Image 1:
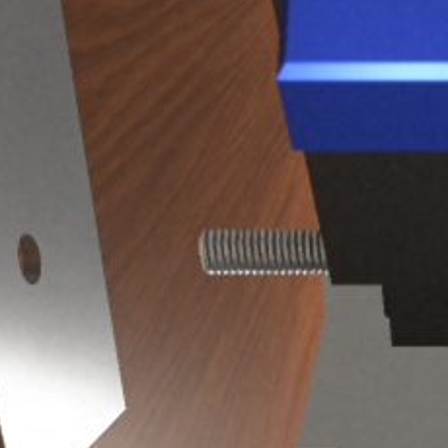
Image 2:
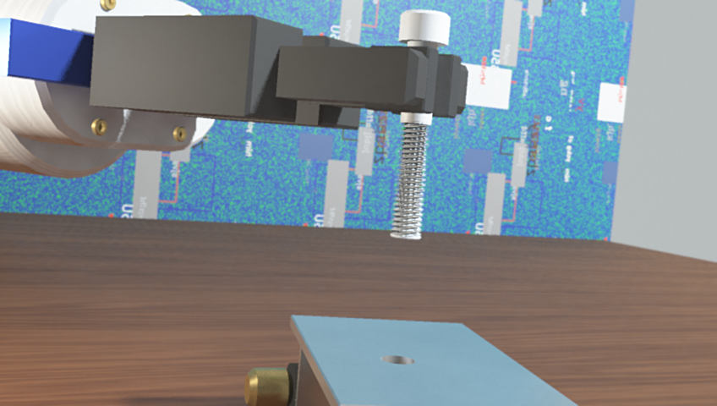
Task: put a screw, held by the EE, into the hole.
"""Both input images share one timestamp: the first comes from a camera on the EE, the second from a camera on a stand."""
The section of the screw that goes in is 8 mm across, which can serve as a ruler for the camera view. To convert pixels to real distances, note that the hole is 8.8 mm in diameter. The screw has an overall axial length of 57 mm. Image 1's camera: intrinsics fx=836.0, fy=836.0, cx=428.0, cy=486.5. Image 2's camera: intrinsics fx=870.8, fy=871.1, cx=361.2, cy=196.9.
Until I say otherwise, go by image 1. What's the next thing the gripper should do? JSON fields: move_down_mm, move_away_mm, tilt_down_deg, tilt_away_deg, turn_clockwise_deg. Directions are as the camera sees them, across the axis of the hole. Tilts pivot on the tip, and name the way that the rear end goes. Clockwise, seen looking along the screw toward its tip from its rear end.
{"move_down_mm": 1.3, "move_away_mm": 0.8, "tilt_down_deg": 0, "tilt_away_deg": 0, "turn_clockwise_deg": 0}
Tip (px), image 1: [205, 251]
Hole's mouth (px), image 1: [29, 259]
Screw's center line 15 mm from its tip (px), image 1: [290, 251]
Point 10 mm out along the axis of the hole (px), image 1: [86, 259]
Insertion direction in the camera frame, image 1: [-1.00, 0.00, 0.00]
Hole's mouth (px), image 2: [397, 359]
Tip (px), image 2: [405, 237]
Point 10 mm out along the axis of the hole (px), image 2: [401, 321]
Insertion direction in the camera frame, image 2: [-0.09, 0.99, 0.05]
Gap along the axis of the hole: 32 mm
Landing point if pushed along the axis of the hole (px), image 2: [394, 358]
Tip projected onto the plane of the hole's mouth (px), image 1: [26, 251]
